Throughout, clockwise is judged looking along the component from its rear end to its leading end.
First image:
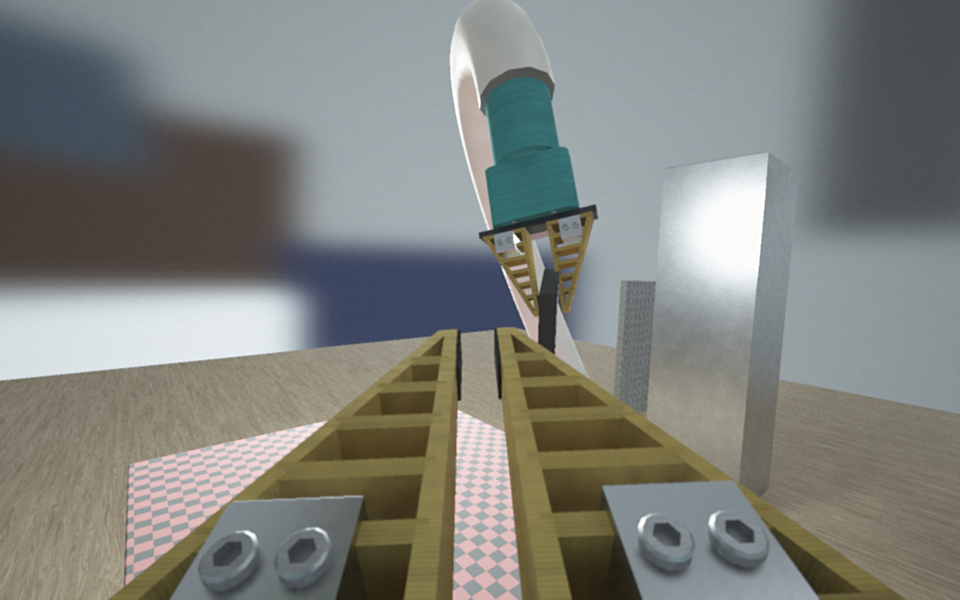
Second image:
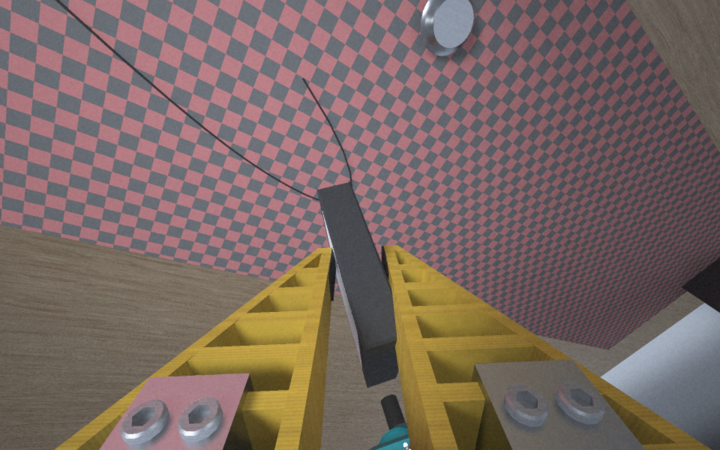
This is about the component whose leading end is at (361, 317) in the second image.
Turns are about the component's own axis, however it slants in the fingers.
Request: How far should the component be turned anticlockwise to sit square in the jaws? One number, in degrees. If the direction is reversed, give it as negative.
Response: -14
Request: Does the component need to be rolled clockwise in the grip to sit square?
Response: yes
